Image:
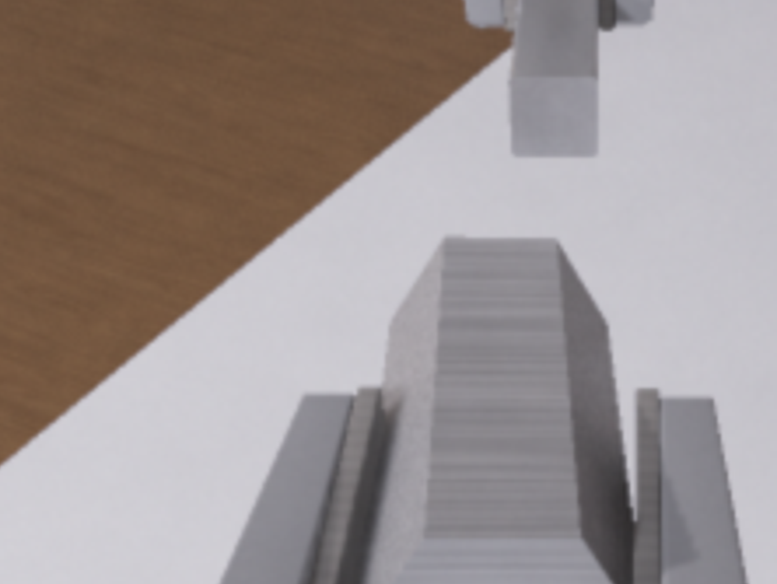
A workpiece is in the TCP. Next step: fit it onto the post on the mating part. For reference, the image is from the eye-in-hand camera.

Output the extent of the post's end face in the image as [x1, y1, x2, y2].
[508, 76, 599, 157]

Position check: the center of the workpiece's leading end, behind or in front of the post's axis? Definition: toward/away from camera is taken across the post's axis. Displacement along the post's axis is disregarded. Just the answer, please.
behind

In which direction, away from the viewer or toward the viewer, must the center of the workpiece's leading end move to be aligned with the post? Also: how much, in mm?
toward, 13 mm

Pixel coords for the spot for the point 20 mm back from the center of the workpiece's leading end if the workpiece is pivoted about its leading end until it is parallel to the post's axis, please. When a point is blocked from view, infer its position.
(487, 444)

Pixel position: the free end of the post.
(554, 118)

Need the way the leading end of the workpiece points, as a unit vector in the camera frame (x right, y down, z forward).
[-0.07, -0.49, 0.87]

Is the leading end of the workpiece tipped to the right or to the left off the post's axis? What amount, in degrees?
left, 3°

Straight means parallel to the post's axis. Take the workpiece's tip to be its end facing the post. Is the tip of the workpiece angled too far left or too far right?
Too far left

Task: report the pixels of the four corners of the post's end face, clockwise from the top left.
(508, 77), (598, 76), (599, 157), (511, 157)

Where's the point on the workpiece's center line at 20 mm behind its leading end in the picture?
(500, 428)

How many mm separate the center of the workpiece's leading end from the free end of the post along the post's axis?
20 mm

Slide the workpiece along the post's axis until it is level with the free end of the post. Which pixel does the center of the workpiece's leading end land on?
(508, 222)

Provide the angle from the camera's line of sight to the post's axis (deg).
26°

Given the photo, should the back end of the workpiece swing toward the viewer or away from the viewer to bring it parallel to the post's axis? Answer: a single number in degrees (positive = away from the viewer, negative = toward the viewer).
5

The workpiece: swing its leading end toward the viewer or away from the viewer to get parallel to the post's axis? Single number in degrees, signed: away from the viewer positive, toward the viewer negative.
-5

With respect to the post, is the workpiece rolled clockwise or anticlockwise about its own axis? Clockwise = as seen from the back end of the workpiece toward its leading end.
clockwise

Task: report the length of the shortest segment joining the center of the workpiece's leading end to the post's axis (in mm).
14 mm
